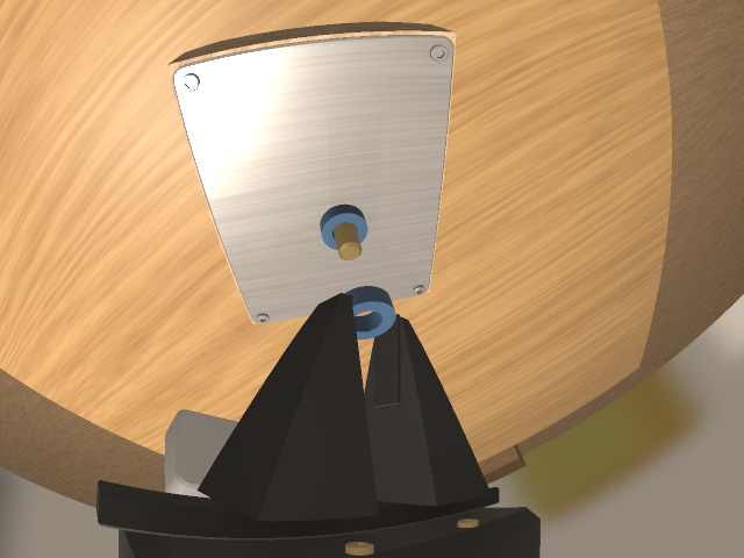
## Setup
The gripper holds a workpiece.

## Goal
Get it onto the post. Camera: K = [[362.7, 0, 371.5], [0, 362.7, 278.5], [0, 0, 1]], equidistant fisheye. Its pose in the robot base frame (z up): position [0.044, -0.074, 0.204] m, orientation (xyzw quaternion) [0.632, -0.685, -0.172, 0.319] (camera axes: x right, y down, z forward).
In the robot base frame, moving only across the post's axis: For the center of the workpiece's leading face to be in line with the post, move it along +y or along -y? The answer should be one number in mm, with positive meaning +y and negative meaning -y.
-1

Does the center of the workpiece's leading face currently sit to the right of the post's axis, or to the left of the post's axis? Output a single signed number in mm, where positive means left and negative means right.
+1

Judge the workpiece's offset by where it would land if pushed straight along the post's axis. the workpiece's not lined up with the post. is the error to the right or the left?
to the left

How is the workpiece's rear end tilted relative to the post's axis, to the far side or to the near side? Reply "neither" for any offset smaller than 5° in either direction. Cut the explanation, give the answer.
neither

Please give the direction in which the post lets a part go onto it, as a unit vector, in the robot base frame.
[0.08, 0.00, -1.00]

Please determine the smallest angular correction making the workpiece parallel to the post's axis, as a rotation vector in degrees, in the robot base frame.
[0, 0, 0]

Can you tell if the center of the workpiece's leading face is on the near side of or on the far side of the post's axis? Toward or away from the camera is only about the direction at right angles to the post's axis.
Near side

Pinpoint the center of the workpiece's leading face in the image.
x=362, y=305

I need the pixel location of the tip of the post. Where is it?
x=350, y=253

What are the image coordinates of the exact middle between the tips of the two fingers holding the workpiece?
x=365, y=309

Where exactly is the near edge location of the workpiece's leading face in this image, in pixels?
x=356, y=286

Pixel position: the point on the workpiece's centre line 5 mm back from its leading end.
x=365, y=319

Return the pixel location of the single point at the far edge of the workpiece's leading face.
x=366, y=322

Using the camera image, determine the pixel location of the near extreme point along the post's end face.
x=348, y=246

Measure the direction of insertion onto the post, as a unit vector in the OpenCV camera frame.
[-0.22, -0.70, 0.68]

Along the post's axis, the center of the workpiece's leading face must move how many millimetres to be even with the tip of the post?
24 mm

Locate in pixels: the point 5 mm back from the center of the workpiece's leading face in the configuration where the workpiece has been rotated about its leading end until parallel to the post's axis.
x=365, y=319

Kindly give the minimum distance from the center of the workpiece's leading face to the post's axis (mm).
1 mm
